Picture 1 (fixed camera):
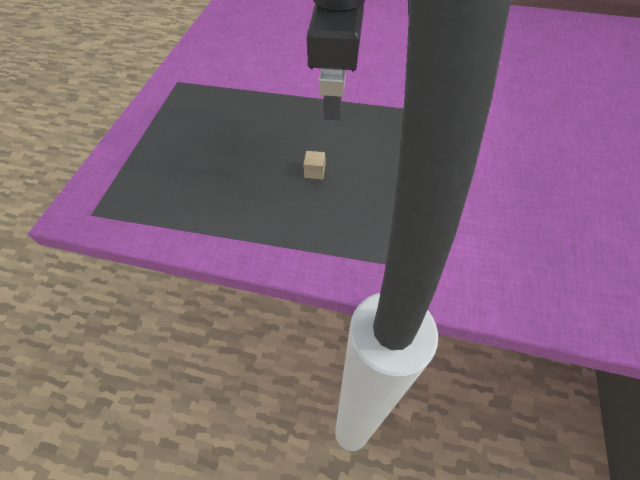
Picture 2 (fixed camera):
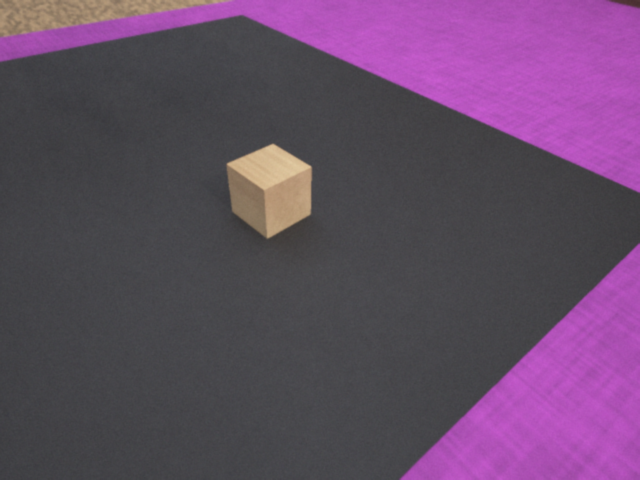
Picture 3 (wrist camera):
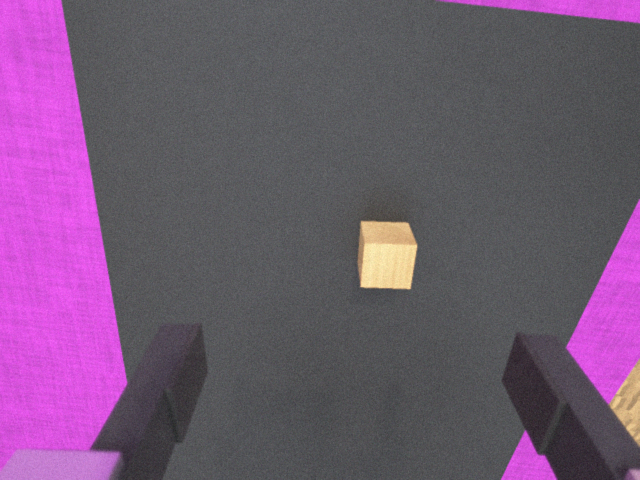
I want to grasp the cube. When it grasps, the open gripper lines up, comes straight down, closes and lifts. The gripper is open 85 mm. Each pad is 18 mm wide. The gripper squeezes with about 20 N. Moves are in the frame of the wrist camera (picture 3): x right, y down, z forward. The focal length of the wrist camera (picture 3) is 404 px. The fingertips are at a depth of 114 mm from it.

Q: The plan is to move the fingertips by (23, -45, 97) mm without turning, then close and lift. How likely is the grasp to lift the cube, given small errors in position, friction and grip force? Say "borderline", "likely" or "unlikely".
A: borderline
